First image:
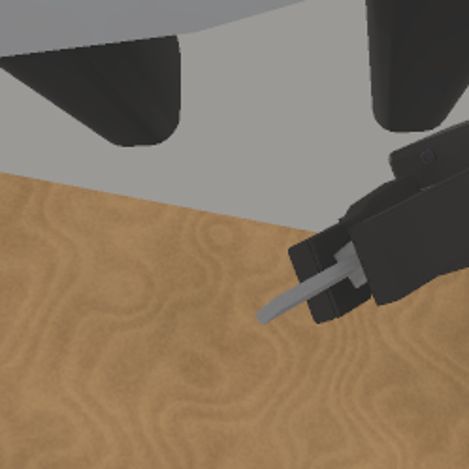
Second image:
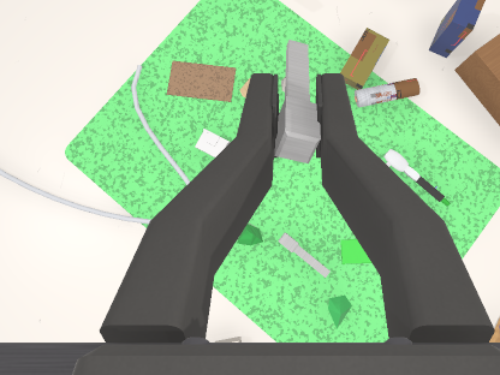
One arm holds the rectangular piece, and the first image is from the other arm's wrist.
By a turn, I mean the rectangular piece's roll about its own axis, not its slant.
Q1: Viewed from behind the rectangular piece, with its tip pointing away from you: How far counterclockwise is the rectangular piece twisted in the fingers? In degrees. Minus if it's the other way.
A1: -17.9
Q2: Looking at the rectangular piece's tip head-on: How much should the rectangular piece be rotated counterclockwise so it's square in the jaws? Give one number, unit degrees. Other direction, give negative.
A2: -17.9
